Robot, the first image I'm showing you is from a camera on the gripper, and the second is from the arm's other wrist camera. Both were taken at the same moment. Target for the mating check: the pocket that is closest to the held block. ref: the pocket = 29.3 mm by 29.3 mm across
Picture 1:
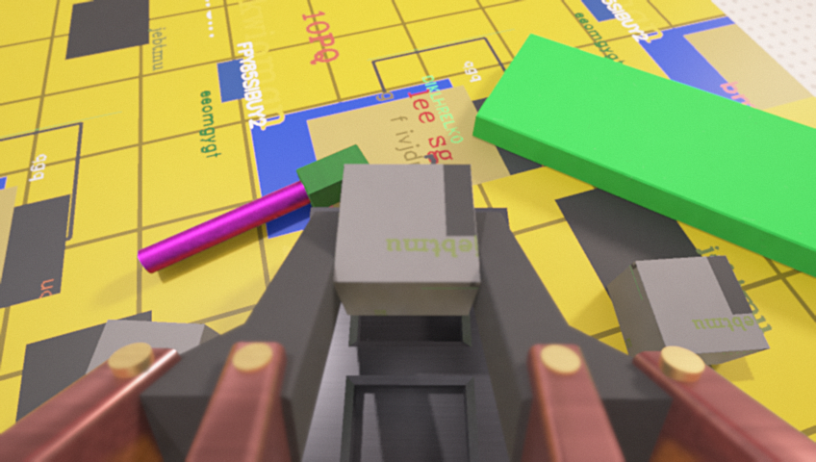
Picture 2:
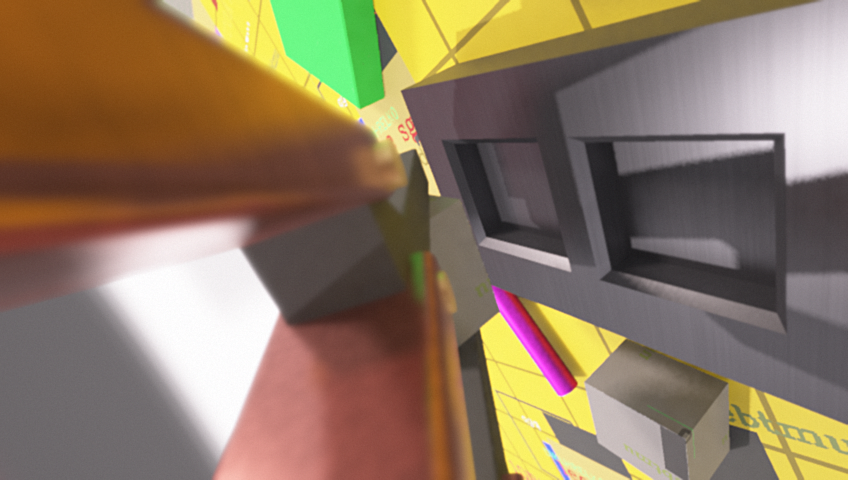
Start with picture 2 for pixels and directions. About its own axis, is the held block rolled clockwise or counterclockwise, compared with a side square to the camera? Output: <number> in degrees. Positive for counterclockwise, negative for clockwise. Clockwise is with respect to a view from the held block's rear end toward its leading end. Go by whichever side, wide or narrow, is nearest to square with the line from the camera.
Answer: -29
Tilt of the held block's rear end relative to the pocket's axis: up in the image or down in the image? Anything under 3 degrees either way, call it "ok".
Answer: ok
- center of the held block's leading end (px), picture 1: [407, 260]
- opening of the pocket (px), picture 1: [410, 288]
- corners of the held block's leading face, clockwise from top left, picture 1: [355, 212], [461, 212], [467, 315], [347, 315]
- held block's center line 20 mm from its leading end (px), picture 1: [407, 219]
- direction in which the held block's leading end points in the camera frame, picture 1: [0.01, 0.48, 0.88]
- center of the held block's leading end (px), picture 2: [442, 245]
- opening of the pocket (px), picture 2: [502, 201]
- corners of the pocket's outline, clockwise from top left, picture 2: [447, 146], [531, 146], [562, 263], [481, 240]
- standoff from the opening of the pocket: 2.0 cm
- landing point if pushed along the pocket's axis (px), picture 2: [503, 203]
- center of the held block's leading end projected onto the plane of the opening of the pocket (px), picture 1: [408, 289]
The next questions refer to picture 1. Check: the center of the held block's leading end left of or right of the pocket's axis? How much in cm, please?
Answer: left, 0.1 cm
